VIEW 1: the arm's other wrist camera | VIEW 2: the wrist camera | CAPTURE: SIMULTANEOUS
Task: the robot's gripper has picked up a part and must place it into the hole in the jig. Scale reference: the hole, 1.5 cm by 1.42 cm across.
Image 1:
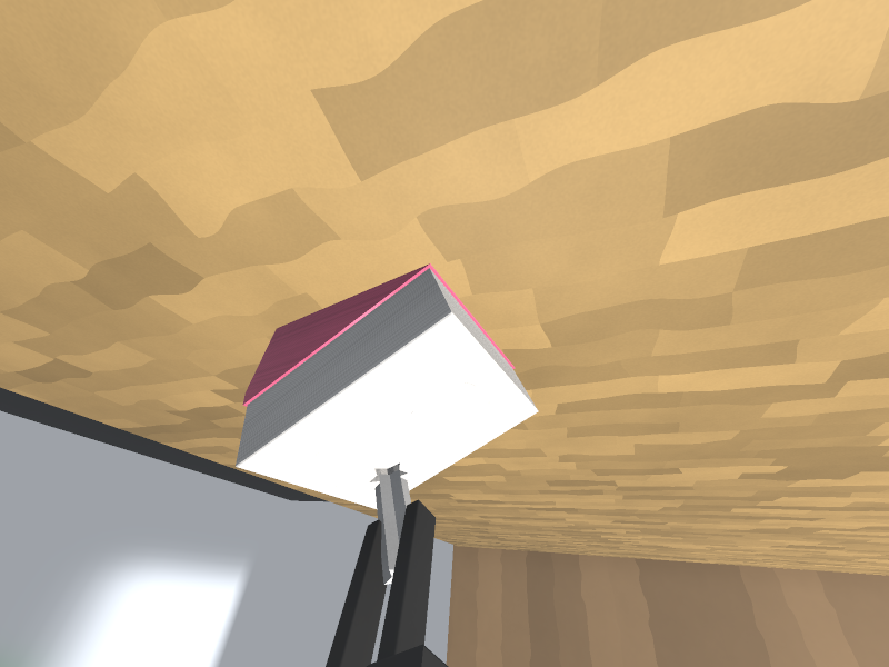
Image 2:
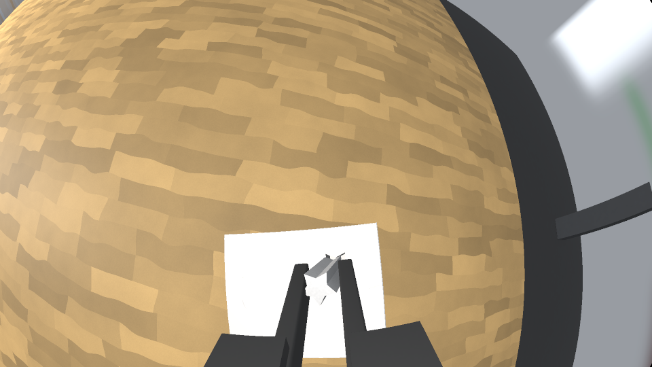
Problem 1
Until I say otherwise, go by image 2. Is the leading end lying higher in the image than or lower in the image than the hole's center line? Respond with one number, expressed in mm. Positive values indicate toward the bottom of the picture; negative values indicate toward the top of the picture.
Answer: 0.1
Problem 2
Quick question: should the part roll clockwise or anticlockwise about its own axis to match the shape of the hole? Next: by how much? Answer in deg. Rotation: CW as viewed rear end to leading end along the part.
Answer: 2 degrees clockwise
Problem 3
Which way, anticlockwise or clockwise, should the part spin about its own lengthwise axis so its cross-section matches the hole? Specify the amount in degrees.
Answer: 2 degrees clockwise
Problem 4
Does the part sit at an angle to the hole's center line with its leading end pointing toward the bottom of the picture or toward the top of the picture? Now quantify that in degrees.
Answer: 10 degrees up
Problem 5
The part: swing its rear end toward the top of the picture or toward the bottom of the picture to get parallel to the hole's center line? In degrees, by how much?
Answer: 10 degrees up
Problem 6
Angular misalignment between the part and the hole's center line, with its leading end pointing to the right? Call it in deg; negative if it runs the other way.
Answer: 4
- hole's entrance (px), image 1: (388, 474)
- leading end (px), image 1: (390, 480)
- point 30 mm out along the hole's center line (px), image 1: (403, 564)
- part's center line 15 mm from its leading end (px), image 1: (395, 518)
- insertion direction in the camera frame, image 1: [-0.28, -0.62, 0.73]
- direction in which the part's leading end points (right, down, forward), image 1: [-0.25, -0.48, 0.84]
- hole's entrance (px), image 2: (336, 266)
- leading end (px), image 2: (334, 267)
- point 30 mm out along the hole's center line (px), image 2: (328, 270)
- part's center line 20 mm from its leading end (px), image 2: (325, 278)
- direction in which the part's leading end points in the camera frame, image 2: [0.21, 0.13, 0.97]
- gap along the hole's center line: 2.8 mm
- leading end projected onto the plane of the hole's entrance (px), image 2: (335, 266)
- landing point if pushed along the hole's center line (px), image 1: (389, 473)
